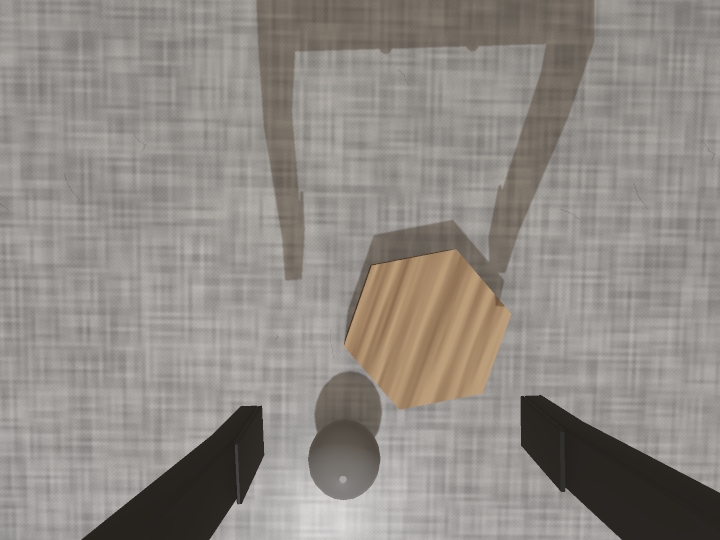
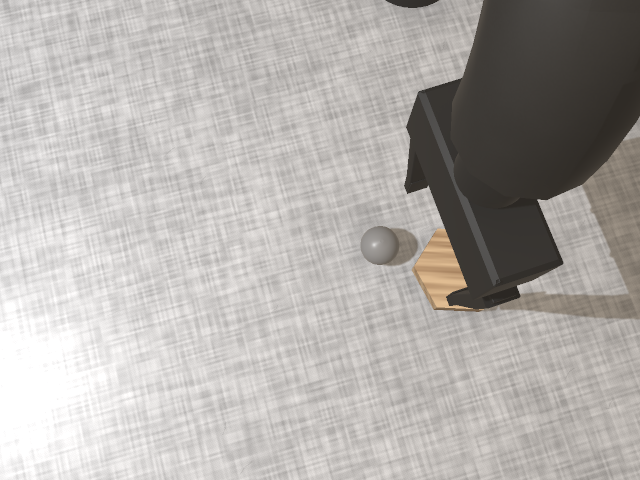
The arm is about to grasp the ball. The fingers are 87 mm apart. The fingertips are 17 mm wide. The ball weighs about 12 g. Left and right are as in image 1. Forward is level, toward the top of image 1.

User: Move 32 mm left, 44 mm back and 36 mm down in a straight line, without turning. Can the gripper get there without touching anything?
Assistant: Yes
